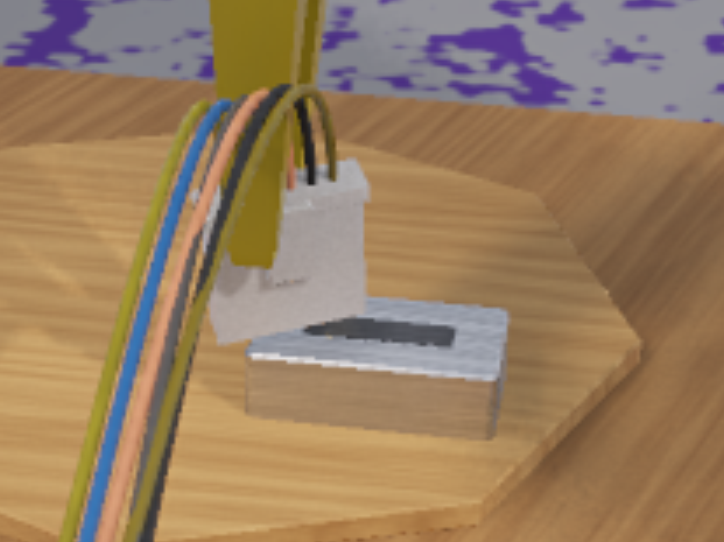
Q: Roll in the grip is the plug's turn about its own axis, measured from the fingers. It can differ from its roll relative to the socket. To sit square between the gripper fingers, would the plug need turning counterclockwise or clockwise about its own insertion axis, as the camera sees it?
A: Clockwise
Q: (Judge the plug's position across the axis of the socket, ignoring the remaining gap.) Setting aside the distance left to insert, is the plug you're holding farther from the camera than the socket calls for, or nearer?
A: Nearer
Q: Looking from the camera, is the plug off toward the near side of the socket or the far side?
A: Near side
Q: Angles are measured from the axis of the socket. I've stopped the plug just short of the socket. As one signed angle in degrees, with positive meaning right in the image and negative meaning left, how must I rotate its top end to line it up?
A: 3°
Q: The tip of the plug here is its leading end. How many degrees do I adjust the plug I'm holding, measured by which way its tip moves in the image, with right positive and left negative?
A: -3°
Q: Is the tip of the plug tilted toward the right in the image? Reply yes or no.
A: yes
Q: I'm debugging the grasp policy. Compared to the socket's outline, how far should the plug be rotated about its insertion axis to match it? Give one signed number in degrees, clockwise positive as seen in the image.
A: 26°
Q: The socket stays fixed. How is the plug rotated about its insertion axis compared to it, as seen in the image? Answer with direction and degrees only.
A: counterclockwise 26 degrees
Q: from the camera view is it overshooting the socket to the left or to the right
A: to the left
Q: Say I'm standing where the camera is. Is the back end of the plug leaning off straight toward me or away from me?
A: Toward
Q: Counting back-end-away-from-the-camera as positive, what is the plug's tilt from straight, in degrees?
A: -13 degrees
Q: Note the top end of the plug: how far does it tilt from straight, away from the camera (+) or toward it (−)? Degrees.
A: -13°
